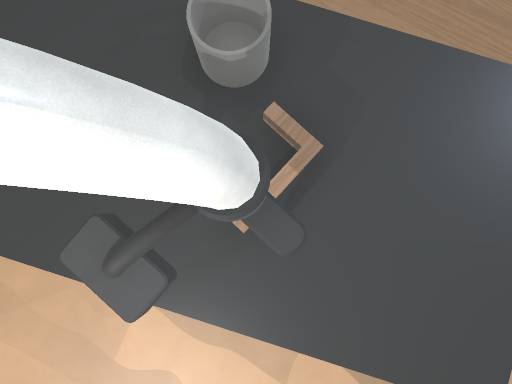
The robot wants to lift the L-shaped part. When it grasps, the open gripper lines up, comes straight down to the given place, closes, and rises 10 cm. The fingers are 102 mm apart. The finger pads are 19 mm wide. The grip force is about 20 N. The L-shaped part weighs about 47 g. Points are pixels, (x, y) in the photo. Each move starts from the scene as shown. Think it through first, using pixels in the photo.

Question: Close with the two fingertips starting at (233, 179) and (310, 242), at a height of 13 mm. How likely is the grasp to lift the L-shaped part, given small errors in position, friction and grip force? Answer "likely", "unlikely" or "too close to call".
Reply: Way in: clear.
The fingers overlap it by 17 mm from their tips.
Width at the pads: 16 mm
Once gripped, the pads press on it head-on.
Weight: about 47 g
Center of mass: (280, 167), 41 mm horizontally from the middle of where it's gripped
The pads can hold that.
Answer: likely

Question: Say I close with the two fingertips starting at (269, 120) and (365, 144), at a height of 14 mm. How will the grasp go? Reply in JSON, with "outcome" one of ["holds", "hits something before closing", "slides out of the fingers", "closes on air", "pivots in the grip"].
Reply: Way in: a finger hits the L-shaped part at (272, 108).
Answer: {"outcome": "hits something before closing"}
